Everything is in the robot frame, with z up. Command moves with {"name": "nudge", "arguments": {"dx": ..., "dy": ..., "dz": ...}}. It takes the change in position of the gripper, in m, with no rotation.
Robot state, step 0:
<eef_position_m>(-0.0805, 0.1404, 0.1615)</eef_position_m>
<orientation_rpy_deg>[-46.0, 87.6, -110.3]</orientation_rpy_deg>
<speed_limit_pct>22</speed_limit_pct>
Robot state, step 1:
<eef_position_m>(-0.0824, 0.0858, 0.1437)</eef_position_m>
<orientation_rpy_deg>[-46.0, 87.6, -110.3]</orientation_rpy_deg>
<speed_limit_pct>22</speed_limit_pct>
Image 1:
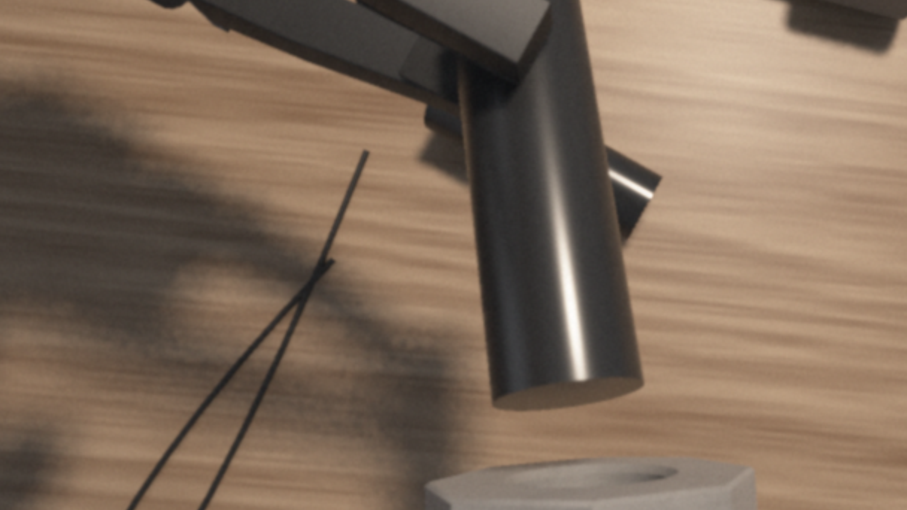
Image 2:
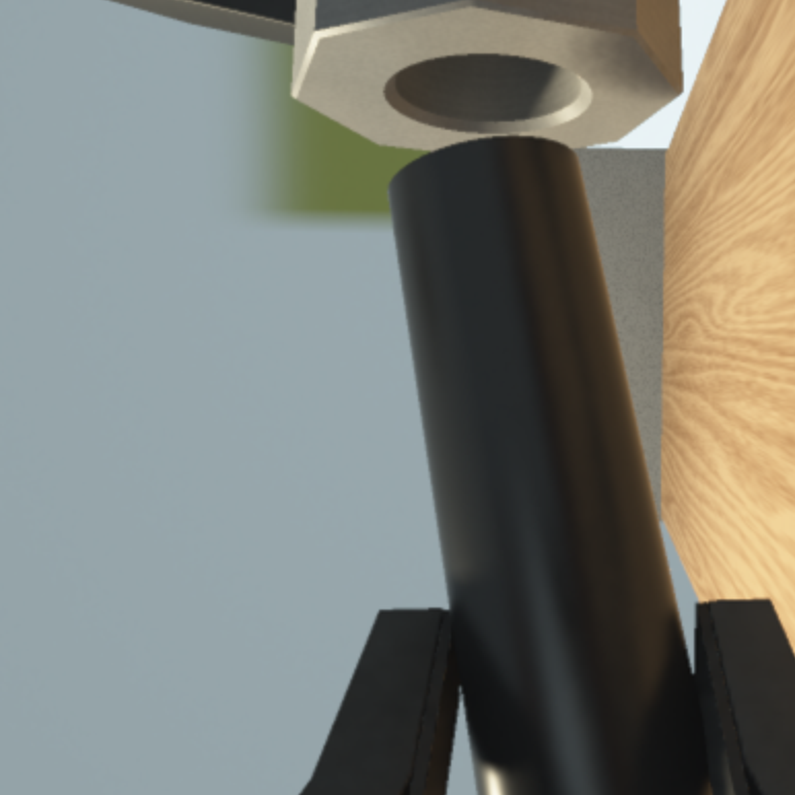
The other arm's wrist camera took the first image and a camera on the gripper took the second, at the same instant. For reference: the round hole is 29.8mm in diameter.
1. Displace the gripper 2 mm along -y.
{"name": "nudge", "arguments": {"dx": 0.0000, "dy": -0.0020, "dz": 0.0000}}
